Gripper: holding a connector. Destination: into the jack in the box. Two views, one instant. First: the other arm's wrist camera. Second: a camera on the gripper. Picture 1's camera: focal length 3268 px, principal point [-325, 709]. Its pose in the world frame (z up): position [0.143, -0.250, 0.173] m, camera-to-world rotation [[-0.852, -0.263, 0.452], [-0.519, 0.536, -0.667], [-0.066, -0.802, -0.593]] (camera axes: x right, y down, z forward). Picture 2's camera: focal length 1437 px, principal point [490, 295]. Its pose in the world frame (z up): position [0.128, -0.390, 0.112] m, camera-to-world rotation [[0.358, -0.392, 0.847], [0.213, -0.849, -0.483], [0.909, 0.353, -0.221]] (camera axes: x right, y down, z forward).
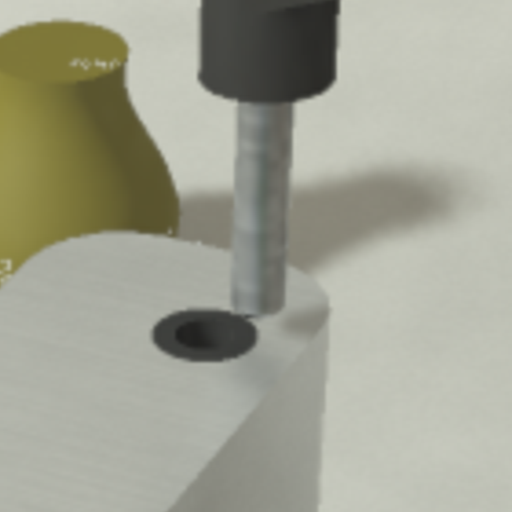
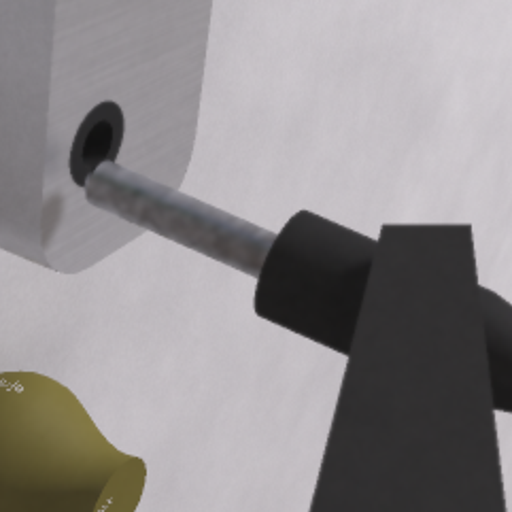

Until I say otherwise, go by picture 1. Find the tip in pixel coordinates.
[257, 310]

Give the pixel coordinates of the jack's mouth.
[204, 335]

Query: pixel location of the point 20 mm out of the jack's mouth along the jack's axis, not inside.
[213, 86]

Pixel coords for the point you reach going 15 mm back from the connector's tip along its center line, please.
[265, 118]

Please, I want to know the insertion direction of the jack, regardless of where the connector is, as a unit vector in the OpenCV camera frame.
[0.07, 0.80, 0.59]

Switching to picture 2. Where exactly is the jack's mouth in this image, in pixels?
[97, 144]

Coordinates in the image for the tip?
[93, 179]

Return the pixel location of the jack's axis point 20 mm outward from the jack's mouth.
[302, 224]

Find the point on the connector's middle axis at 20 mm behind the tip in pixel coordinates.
[305, 273]

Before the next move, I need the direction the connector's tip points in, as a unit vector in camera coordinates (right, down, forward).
[-0.90, -0.39, 0.17]

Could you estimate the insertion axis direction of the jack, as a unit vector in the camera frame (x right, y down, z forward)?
[-0.91, -0.35, 0.22]

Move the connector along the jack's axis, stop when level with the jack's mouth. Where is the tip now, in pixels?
[71, 170]

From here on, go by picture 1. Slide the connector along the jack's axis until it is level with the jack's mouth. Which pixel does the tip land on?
[256, 337]

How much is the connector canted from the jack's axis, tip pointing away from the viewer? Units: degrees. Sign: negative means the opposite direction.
-4

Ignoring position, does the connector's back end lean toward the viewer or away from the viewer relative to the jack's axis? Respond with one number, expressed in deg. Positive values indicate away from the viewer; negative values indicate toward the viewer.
4

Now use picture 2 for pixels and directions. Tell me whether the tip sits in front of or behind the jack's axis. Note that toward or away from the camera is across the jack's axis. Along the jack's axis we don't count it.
in front

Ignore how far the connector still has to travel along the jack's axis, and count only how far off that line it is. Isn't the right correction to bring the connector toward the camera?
No
